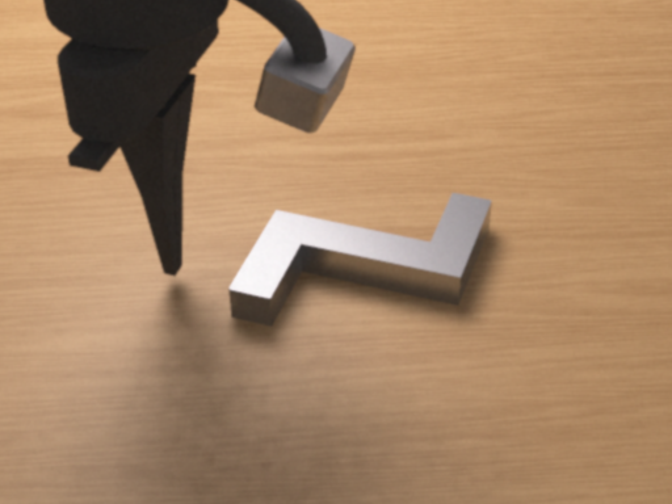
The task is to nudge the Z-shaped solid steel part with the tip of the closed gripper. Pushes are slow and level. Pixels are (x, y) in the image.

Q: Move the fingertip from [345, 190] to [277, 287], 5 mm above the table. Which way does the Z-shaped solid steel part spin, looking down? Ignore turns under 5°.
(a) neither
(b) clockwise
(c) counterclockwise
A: c
